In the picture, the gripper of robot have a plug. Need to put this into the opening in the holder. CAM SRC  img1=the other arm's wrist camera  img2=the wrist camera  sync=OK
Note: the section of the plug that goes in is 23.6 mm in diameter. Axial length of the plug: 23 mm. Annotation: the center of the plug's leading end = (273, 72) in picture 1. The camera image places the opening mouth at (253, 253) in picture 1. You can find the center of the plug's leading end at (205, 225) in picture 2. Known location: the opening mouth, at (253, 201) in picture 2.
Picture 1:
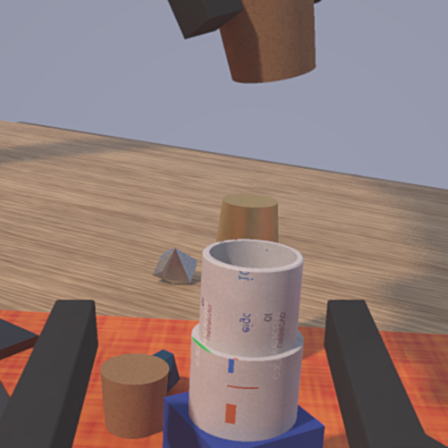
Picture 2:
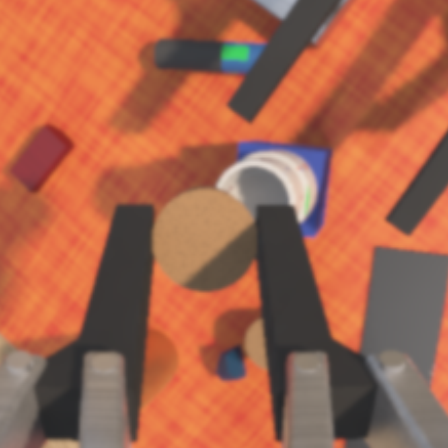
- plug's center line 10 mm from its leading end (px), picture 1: (268, 31)
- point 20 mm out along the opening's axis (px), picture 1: (258, 181)
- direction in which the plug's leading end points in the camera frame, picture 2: [-0.06, -0.07, 1.00]
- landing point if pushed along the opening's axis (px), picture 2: (241, 207)
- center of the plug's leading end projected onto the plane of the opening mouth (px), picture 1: (261, 249)
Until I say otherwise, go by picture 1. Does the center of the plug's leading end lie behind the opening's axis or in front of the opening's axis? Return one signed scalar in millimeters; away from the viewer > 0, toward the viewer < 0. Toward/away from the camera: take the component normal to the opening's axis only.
+4.0
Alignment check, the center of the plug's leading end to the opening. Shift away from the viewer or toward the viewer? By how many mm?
4.0 mm toward
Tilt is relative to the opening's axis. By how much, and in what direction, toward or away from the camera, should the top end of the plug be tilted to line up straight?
8° away from the camera
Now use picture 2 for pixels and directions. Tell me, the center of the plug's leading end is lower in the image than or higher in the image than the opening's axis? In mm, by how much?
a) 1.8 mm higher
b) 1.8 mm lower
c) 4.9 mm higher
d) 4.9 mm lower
b
